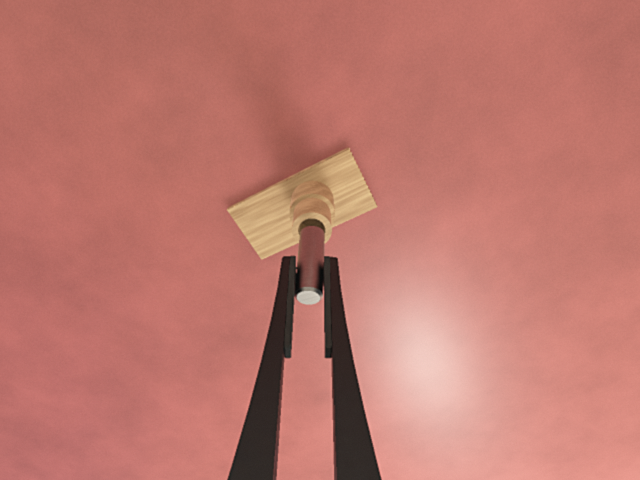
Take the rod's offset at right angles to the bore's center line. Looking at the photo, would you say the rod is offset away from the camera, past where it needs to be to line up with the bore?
No
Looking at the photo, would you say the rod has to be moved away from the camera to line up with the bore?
Yes
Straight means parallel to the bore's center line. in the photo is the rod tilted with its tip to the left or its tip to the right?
right
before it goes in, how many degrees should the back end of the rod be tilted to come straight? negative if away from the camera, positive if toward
+17°
